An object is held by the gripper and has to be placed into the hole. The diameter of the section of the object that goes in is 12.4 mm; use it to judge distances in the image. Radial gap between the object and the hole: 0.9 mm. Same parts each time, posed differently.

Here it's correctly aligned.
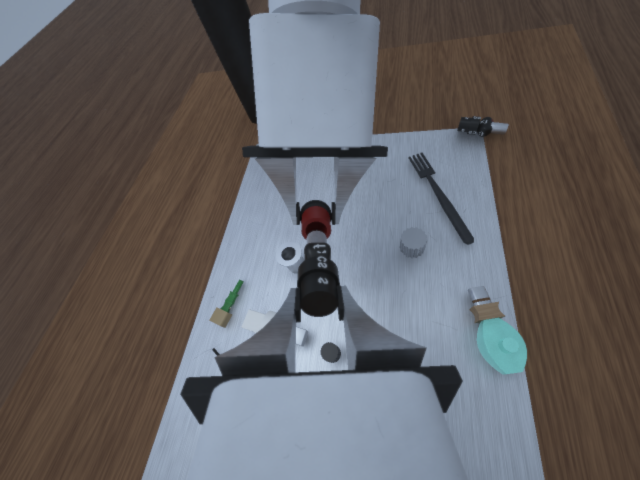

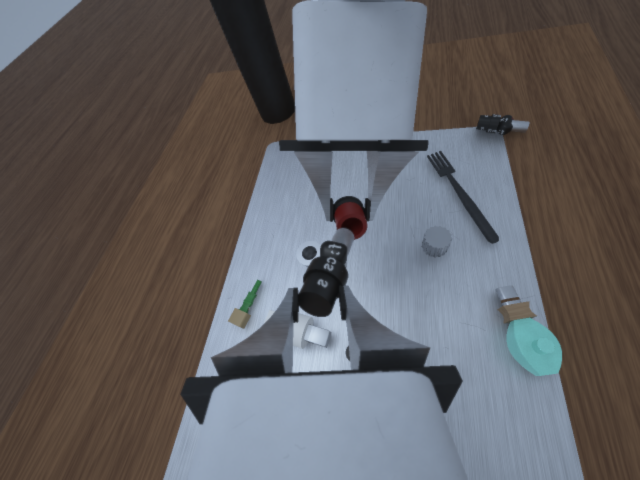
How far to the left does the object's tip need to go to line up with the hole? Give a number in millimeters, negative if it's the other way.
-5.7
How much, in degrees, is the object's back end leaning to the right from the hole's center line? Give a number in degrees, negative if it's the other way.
-22
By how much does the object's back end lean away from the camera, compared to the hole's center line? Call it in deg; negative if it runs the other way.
0
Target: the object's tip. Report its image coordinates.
[344, 236]
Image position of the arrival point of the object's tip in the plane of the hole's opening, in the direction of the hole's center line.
[343, 228]

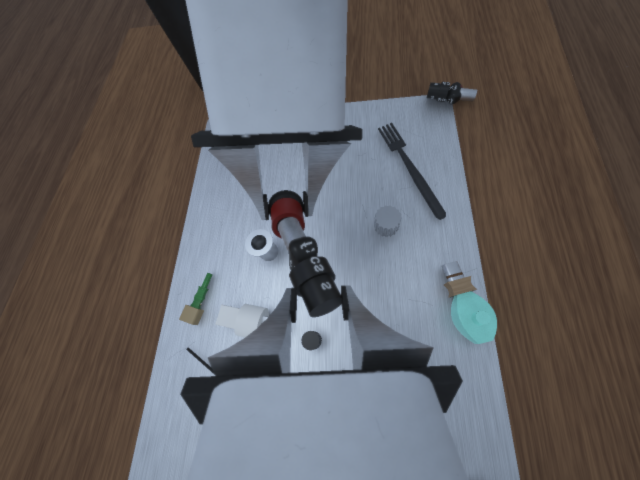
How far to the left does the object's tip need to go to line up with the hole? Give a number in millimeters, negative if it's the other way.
-0.2
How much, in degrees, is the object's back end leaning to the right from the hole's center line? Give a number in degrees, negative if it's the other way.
14
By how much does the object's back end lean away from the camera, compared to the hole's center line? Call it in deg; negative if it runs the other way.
14
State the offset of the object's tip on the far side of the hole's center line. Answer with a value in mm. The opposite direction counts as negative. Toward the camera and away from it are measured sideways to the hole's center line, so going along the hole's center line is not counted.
-3.6
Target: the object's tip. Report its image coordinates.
[287, 224]
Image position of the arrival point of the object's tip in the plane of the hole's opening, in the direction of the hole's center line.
[287, 221]

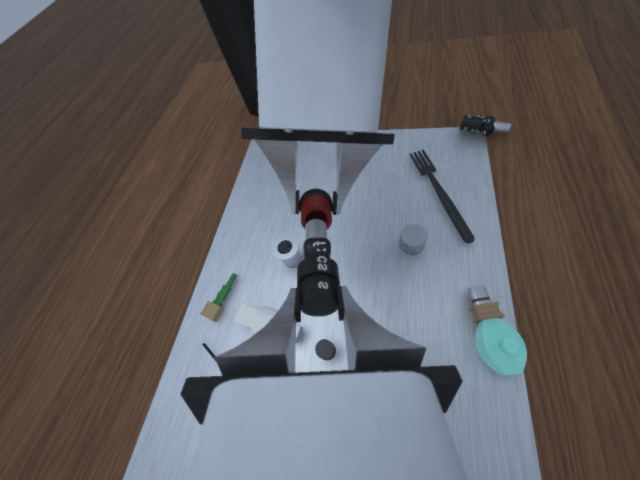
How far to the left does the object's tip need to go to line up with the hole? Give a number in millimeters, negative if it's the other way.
-0.5
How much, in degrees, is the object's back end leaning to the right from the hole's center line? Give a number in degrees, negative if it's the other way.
0
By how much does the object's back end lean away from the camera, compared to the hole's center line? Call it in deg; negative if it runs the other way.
13
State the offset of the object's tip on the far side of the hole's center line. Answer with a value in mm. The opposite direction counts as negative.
0.0
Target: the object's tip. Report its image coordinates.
[315, 226]
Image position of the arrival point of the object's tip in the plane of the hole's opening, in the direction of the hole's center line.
[315, 220]

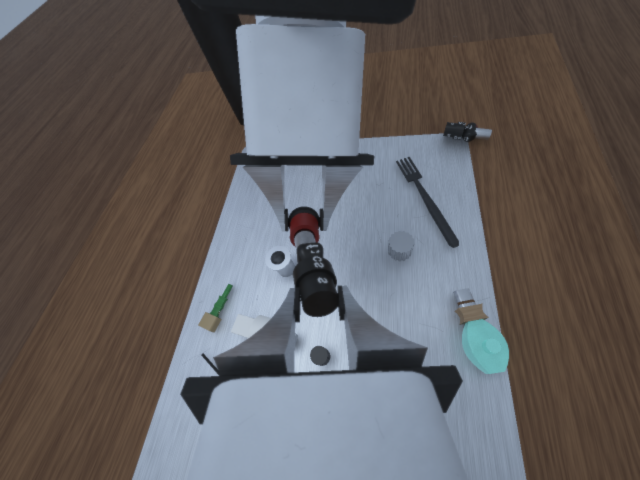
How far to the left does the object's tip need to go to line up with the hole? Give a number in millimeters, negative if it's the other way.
-0.3
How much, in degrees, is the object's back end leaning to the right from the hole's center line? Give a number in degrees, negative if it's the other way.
7
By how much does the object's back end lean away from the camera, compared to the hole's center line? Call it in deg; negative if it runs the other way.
0
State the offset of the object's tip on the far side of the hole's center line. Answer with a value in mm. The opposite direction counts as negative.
-5.1
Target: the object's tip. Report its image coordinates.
[304, 238]
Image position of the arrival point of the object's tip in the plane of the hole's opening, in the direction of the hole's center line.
[304, 231]

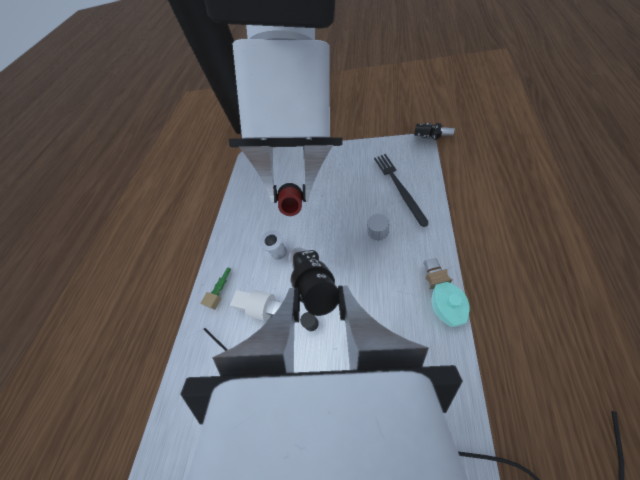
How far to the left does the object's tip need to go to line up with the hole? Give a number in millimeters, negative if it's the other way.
5.4
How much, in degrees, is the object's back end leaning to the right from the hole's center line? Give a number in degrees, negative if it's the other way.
11
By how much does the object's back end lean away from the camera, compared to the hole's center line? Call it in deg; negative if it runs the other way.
-12
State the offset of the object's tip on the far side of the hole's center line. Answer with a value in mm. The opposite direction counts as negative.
8.9
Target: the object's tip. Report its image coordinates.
[298, 256]
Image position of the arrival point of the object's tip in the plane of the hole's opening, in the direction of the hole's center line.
[296, 215]

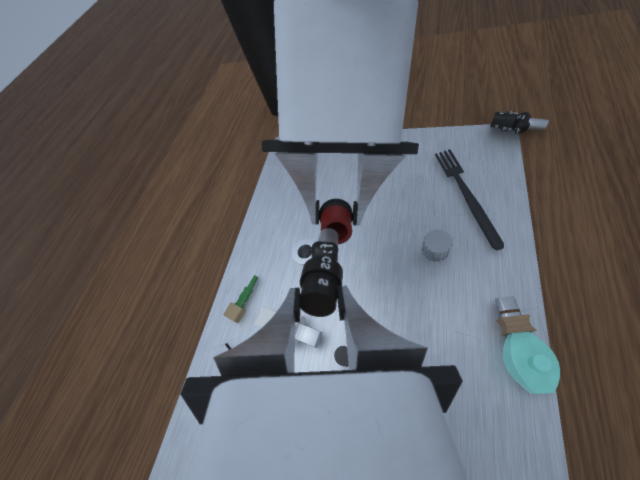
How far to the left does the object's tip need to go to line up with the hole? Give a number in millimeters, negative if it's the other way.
-4.6
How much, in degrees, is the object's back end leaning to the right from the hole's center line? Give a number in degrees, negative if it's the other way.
-5
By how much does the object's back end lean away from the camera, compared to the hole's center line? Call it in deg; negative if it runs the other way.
1
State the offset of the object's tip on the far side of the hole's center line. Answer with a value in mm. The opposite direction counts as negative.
2.7
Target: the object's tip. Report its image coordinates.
[328, 236]
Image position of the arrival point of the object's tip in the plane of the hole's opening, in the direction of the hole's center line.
[328, 235]

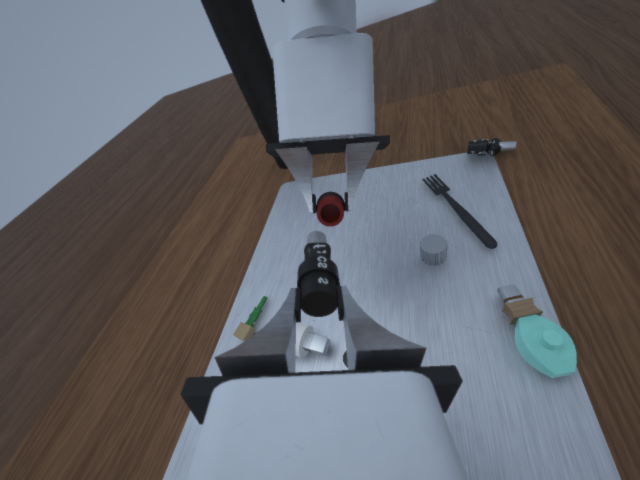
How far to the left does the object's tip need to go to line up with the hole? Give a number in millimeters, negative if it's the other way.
-7.1
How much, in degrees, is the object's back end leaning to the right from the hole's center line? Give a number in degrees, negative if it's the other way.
6
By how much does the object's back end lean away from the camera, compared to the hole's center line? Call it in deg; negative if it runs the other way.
13
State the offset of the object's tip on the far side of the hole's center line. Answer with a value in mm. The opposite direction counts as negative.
9.1
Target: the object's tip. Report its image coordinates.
[316, 238]
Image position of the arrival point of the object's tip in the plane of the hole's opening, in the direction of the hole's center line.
[319, 224]
